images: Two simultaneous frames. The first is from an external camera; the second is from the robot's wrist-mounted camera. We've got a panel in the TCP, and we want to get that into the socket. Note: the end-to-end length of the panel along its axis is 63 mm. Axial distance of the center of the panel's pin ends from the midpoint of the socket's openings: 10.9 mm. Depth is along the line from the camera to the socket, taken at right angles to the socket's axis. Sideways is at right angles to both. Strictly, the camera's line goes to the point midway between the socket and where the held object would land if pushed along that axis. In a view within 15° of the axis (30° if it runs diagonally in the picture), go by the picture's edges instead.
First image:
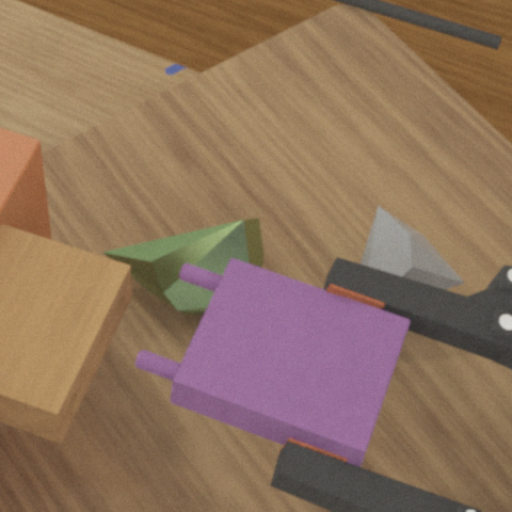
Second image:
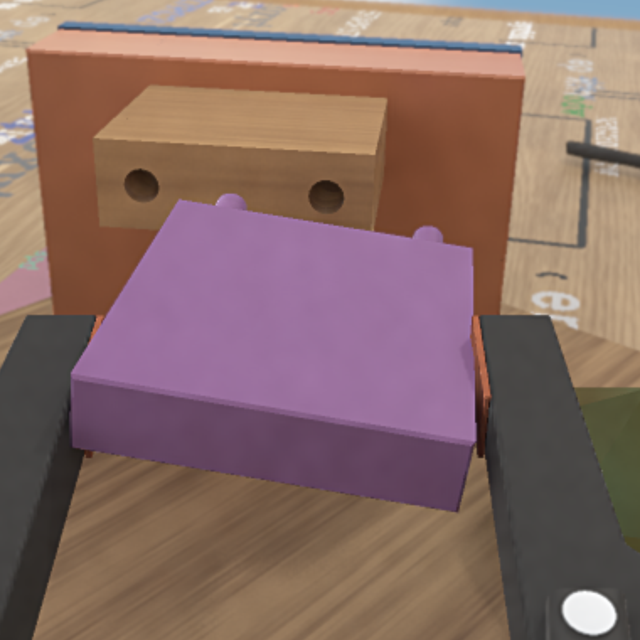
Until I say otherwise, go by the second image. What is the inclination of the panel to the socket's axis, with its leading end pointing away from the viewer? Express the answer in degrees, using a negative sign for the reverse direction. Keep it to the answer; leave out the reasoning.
-2

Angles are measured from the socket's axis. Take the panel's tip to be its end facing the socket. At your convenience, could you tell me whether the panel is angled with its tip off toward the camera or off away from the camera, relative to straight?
Toward

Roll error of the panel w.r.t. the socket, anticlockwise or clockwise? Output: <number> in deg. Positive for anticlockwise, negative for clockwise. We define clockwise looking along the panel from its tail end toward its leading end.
-6

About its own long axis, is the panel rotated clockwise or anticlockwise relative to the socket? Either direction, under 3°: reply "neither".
Clockwise

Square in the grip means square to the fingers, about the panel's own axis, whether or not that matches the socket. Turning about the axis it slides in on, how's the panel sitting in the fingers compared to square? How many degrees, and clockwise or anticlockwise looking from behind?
8 degrees clockwise

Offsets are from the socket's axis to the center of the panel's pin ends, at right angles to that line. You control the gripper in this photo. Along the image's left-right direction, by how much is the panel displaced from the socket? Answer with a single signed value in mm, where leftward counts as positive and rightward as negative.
-16.7 mm

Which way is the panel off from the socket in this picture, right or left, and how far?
Right, 16.7 mm
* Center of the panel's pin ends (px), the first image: (160, 313)
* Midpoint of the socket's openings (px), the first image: (96, 353)
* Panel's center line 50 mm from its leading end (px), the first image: (339, 377)
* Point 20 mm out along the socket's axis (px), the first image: (167, 377)
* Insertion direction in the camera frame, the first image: [-0.93, -0.29, 0.24]
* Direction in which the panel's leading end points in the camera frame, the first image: [-0.93, -0.32, 0.20]
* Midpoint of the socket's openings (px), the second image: (233, 191)
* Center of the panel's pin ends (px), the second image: (330, 222)
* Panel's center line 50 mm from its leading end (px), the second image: (284, 386)
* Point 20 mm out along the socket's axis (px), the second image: (209, 233)
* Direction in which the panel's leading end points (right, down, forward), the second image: [0.09, -0.49, 0.87]
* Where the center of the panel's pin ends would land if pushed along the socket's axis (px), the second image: (336, 199)
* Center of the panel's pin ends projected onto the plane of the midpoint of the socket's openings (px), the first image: (122, 300)

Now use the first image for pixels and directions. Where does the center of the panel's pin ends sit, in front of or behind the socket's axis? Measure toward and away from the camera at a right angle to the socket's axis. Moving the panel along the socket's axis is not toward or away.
Behind

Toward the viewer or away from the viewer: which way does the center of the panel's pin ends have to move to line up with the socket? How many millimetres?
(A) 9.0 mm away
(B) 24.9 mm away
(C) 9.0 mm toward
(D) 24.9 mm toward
C
